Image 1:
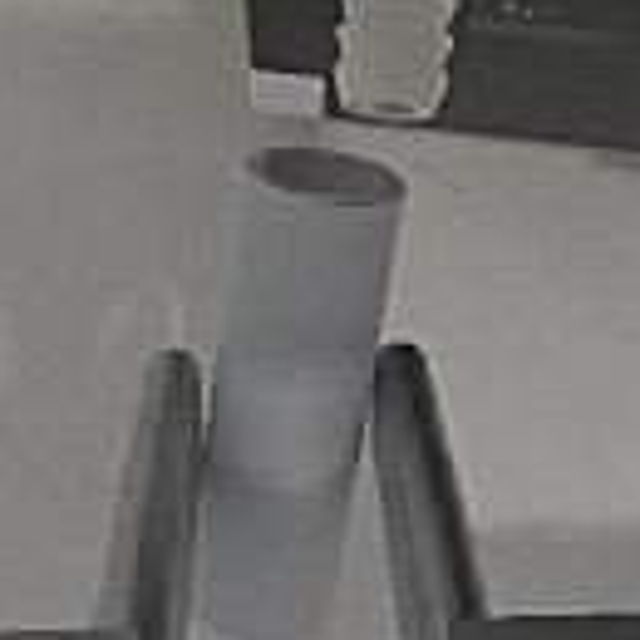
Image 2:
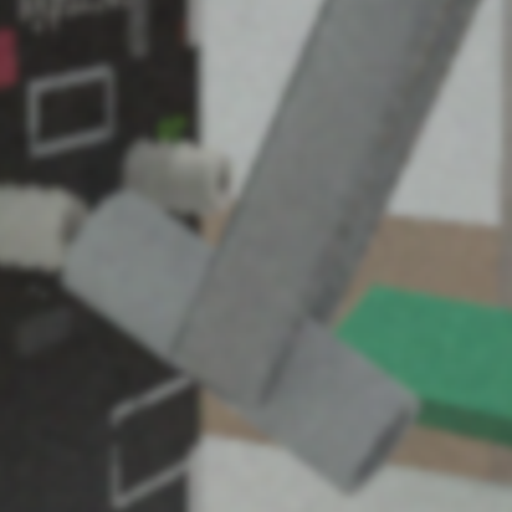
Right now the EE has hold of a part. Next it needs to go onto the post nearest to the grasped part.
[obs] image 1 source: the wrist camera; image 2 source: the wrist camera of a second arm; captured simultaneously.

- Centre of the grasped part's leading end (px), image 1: (324,173)
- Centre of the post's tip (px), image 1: (386,109)
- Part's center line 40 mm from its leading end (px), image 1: (261,591)
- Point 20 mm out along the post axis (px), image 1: (360,353)
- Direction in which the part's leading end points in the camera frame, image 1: [0.13, -0.90, -0.41]
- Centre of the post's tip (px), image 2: (74,231)
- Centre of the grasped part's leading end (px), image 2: (99,237)
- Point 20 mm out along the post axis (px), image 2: (227,246)
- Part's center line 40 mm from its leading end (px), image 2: (373,440)
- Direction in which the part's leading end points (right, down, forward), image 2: [-0.71, -0.60, 0.37]
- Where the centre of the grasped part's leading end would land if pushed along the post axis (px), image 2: (55,233)
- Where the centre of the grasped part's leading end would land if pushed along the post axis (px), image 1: (332,102)
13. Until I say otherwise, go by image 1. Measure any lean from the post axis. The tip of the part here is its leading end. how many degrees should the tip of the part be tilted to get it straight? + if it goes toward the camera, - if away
-29°
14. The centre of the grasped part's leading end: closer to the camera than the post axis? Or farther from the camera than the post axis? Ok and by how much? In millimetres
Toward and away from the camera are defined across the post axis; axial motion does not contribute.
Closer, 0.6 mm
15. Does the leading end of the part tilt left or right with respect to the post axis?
Right
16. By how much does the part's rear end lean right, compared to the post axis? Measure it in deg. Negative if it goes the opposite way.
-3
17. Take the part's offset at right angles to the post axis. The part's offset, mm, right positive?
-4.5 mm
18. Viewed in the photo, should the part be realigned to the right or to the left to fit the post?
Right
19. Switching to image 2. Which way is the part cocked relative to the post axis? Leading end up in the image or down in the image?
Up
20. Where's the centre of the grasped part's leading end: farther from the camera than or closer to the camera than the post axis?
Closer
